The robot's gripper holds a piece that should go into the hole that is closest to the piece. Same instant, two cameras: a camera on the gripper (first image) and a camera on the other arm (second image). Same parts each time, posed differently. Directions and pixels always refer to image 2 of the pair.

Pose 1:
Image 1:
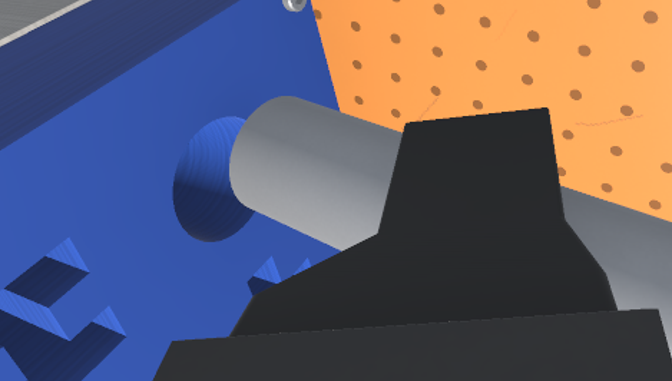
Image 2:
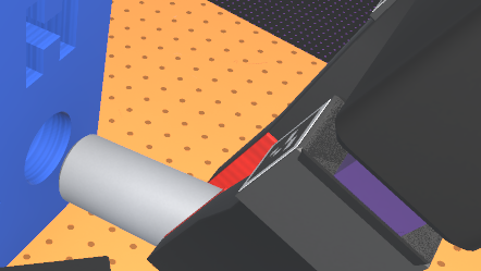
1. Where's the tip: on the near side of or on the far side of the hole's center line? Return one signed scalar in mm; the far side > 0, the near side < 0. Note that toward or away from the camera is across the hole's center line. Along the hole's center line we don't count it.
+7
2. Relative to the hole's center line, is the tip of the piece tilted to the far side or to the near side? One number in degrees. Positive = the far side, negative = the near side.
+7
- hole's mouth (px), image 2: (48, 149)
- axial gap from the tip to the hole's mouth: 9 mm

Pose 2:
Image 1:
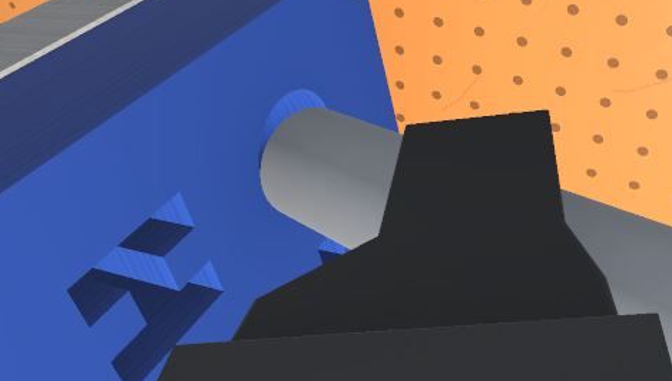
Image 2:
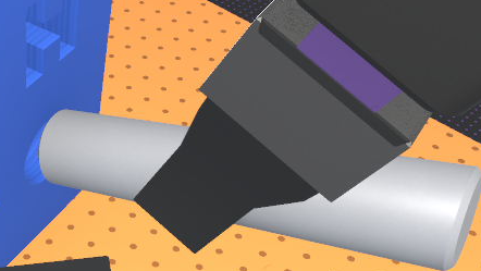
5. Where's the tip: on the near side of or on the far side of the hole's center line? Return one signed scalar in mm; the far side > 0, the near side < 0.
-3
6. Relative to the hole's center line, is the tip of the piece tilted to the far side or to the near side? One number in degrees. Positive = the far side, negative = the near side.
+12
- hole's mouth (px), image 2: (48, 149)
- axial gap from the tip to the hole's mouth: 4 mm
